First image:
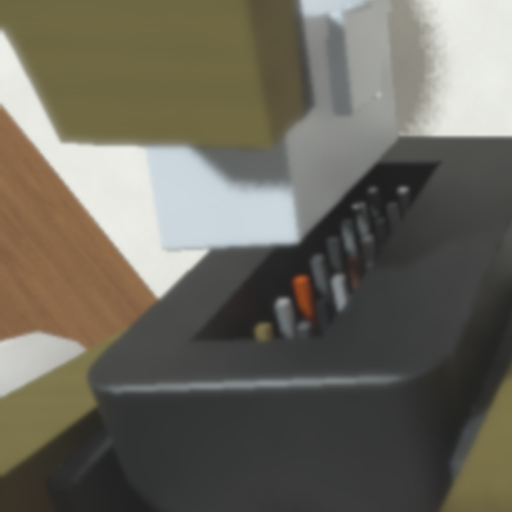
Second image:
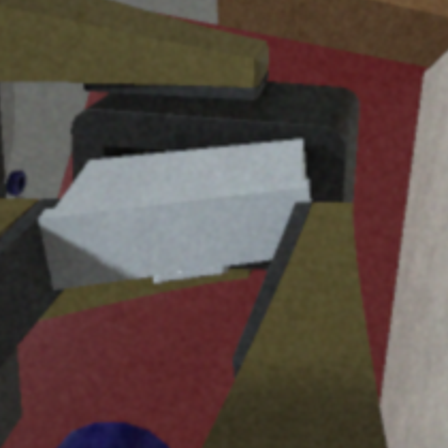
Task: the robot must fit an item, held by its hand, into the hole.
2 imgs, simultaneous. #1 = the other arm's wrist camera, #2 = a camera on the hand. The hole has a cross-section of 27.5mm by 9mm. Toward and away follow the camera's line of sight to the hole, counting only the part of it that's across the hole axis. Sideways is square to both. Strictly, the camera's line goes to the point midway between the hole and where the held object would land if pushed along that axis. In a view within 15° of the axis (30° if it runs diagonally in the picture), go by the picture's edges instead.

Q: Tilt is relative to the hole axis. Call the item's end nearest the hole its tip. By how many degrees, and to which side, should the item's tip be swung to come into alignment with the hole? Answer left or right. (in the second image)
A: 10 degrees, right
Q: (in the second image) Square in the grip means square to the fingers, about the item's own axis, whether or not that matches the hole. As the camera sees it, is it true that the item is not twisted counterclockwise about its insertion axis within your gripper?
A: No
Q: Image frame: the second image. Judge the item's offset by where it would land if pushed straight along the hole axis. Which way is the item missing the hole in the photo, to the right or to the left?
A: It's missing it to the right.
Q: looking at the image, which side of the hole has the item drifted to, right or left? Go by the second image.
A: right
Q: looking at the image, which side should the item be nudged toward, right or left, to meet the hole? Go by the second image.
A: left
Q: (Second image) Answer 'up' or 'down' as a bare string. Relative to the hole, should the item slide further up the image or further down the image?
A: down
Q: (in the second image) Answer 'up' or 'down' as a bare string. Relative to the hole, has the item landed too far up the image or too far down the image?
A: up
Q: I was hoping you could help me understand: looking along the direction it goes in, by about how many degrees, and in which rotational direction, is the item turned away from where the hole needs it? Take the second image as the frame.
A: 7° counterclockwise
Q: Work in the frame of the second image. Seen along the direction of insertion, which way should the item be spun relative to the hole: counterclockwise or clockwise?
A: It should be spun clockwise.
